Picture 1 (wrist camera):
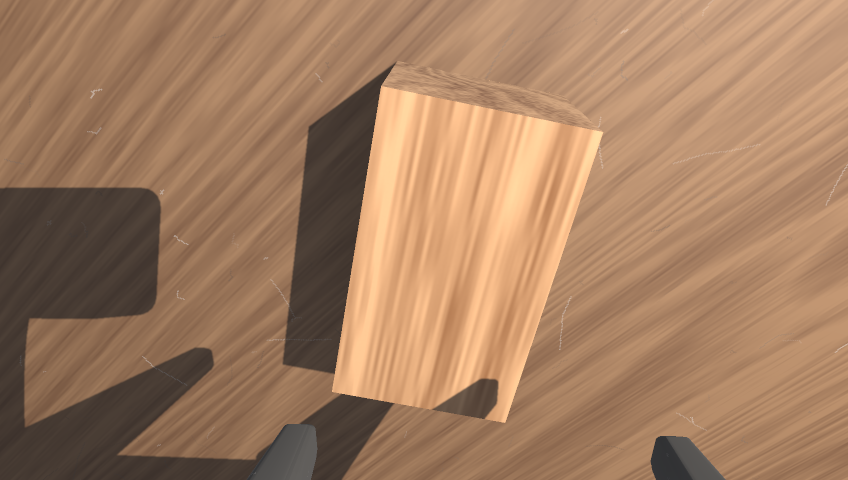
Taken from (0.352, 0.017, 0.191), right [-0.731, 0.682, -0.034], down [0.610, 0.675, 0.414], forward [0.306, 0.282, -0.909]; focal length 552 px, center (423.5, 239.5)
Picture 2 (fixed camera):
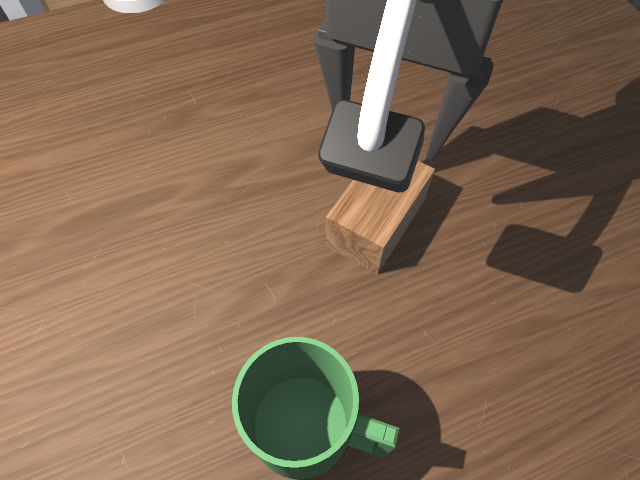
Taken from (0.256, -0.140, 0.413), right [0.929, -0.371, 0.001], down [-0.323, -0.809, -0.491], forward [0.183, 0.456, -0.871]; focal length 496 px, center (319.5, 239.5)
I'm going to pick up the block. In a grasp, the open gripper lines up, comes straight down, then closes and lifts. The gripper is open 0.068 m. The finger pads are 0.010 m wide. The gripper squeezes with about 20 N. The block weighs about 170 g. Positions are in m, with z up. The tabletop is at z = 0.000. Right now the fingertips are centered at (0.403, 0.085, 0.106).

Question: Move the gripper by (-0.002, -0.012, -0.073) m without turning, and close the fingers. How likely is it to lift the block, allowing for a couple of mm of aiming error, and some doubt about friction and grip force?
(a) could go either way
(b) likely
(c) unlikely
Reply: b

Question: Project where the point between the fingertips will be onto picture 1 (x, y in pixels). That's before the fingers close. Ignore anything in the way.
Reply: (450, 246)

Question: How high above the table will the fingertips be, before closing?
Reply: 0.033 m

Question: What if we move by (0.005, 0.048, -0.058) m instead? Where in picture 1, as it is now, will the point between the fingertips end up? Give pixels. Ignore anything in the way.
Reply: (556, 400)

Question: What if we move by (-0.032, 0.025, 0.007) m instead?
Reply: (703, 463)

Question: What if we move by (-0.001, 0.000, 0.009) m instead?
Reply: (491, 476)

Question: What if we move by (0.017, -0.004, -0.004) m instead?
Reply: (412, 458)

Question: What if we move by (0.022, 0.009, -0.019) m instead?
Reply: (434, 453)
